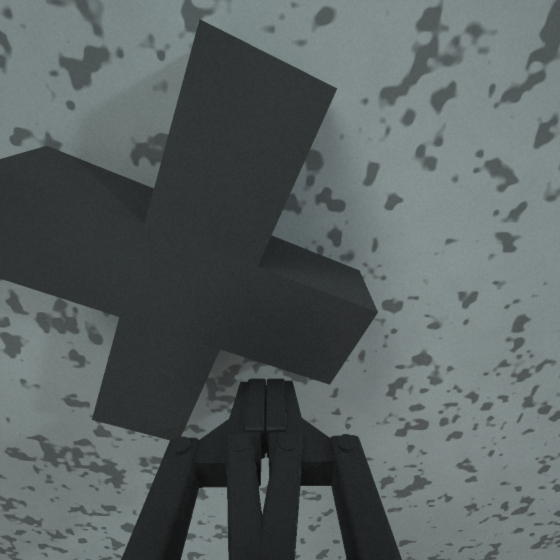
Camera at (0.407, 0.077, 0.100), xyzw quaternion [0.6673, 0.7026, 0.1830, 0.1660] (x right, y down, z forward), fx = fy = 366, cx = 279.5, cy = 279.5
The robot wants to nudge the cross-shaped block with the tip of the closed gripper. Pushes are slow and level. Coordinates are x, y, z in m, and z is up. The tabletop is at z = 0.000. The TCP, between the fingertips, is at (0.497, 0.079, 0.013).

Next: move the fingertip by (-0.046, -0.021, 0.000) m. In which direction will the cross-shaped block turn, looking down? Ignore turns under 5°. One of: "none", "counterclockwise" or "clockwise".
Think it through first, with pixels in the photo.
The push goes from (266, 392) to (193, 263).
In the photo, it goes mostly up.
The center of mass is at (195, 271).
The push's line passes through the center of mass.
Pushing up, through the center of mass, slides it with almost no turn.
Answer: none

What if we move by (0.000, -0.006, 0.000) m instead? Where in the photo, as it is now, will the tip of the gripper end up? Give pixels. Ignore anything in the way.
(248, 392)
